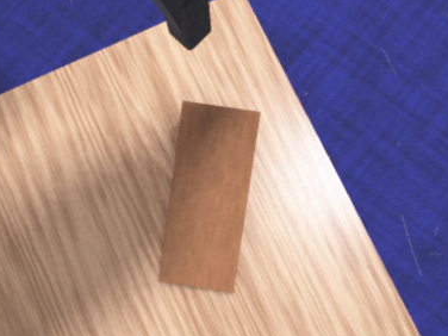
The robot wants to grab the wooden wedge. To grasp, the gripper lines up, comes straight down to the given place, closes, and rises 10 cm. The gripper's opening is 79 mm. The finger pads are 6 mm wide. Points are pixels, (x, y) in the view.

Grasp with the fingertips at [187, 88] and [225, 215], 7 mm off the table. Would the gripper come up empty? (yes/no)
yes
